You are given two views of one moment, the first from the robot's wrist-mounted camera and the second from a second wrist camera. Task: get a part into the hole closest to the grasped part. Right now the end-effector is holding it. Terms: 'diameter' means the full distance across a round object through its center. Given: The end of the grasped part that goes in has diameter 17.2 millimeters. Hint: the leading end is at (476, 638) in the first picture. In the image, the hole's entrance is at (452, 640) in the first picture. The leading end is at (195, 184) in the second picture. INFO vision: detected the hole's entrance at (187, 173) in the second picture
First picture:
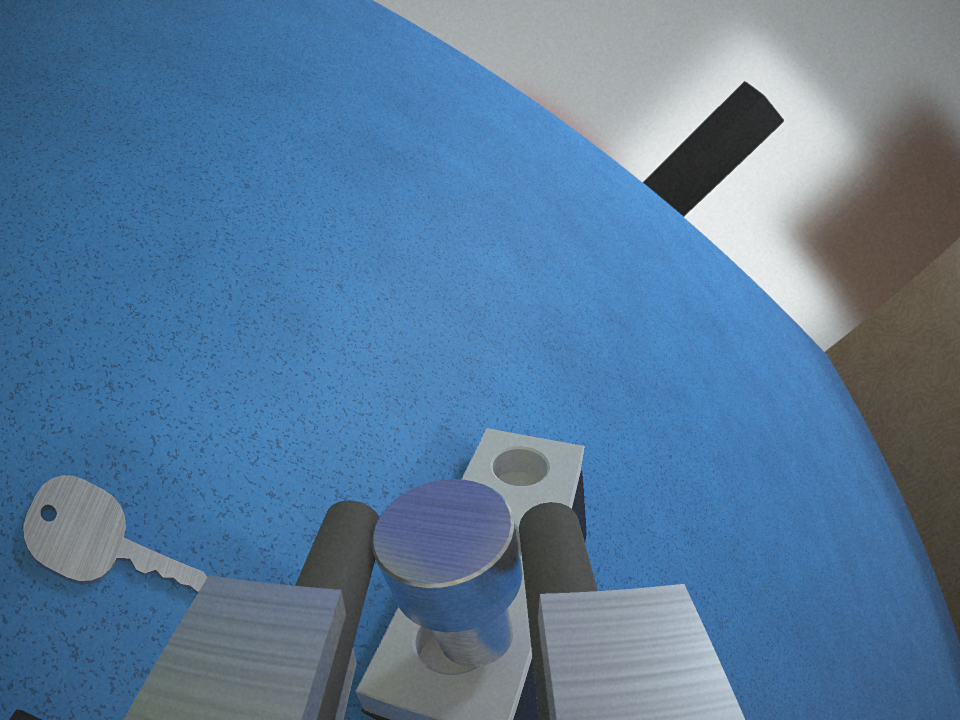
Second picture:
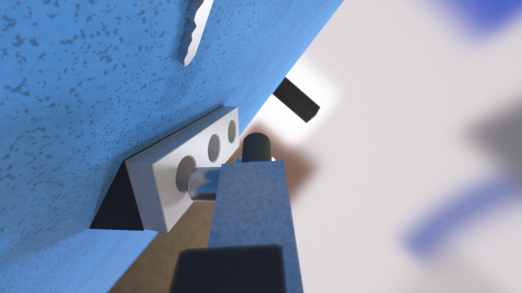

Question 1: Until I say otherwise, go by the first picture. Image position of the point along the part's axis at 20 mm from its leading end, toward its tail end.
(461, 591)
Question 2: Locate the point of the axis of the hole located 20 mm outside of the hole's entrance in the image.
(448, 595)
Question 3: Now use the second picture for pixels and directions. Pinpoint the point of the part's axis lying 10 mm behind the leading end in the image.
(212, 184)
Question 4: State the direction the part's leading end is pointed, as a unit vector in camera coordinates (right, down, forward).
[-0.96, 0.04, 0.29]
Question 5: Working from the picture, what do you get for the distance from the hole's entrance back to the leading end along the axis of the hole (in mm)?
3
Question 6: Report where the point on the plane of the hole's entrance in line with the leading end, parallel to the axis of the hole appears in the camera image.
(189, 183)
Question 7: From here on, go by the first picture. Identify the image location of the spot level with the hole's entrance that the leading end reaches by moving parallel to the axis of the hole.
(476, 644)
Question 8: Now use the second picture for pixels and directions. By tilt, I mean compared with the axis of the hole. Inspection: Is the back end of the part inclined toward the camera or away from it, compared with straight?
The back end is inclined 6.5° toward the camera.
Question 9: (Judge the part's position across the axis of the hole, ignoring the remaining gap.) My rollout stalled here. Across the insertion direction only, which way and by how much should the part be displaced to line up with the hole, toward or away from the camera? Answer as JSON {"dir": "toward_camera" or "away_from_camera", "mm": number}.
{"dir": "toward_camera", "mm": 4}
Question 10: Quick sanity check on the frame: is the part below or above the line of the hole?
Below
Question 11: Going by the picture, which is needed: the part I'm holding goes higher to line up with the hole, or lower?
higher
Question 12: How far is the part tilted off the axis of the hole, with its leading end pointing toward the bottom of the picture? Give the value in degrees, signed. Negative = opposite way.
6.0
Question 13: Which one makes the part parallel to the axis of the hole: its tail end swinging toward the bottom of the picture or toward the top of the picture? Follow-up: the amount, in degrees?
6.0 degrees down
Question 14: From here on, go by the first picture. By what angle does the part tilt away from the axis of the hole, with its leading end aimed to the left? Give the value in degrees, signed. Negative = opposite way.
-8.8
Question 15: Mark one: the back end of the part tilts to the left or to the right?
left
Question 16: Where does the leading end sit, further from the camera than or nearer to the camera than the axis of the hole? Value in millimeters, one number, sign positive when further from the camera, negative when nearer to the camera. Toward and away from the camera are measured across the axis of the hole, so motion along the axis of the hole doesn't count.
-2
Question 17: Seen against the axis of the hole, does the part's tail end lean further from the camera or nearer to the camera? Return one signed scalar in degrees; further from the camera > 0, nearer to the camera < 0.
1.2
